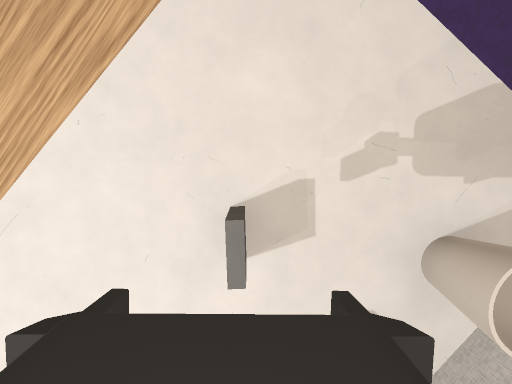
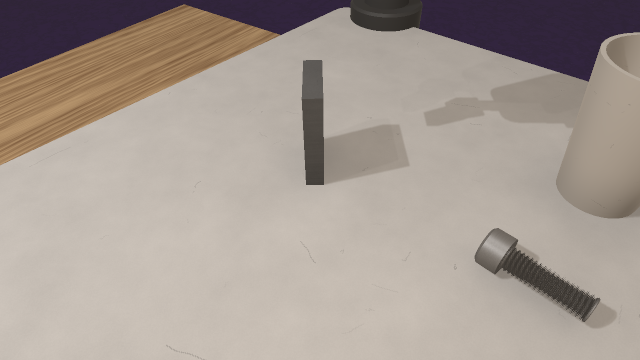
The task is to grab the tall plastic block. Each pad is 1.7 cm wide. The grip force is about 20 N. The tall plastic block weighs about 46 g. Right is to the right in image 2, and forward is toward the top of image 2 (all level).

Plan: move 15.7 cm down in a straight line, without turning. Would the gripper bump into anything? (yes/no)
yes
